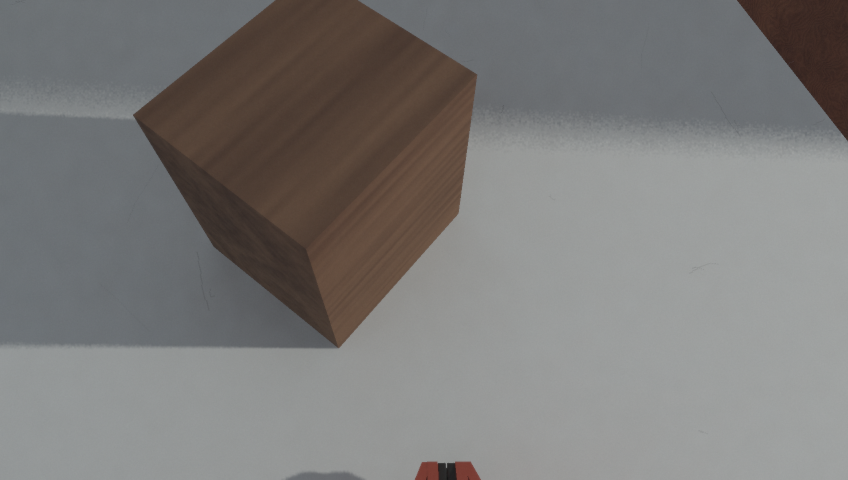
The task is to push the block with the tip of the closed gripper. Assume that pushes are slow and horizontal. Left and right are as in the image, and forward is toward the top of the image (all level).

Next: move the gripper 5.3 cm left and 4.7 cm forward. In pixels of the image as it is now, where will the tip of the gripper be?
[238, 276]

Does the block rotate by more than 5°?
No
